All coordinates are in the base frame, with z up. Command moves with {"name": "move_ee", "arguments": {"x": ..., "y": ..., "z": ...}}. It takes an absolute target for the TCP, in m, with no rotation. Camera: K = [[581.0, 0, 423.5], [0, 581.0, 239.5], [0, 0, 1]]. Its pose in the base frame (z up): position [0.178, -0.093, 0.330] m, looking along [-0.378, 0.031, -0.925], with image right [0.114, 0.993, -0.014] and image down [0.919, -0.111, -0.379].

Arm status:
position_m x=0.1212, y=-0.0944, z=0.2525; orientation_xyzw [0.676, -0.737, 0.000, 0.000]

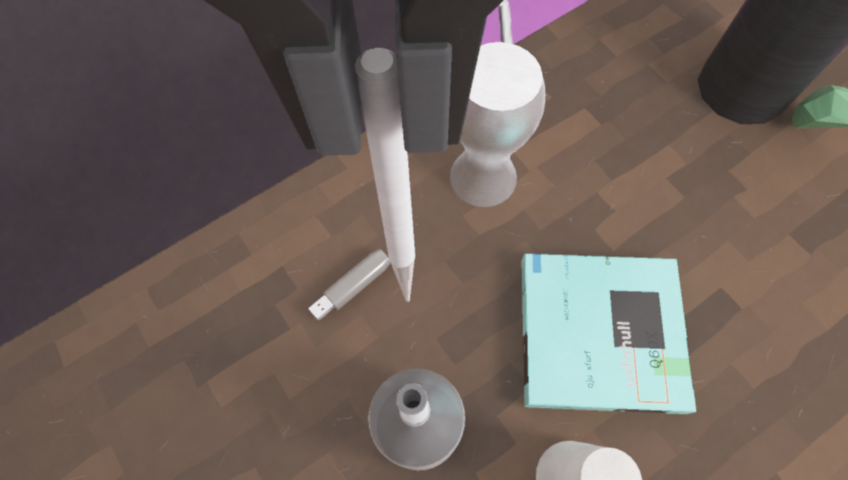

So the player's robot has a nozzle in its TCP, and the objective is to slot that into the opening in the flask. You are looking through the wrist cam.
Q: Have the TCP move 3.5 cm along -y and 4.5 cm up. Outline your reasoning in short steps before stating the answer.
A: Now at x=0.1212, y=-0.0944, z=0.2525
Move by x=0.0000, y=-0.0350, z=0.0450
x: 0.1212 + 0.0000 = 0.1212
y: -0.0944 - 0.0350 = -0.1294
z: 0.2525 + 0.0450 = 0.2975
=> {"name": "move_ee", "arguments": {"x": 0.1212, "y": -0.1294, "z": 0.2975}}

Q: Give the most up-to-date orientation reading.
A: [0.676, -0.737, 0.000, 0.000]

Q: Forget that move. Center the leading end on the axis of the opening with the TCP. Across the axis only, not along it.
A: {"name": "move_ee", "arguments": {"x": 0.1457, "y": -0.0971, "z": 0.2525}}
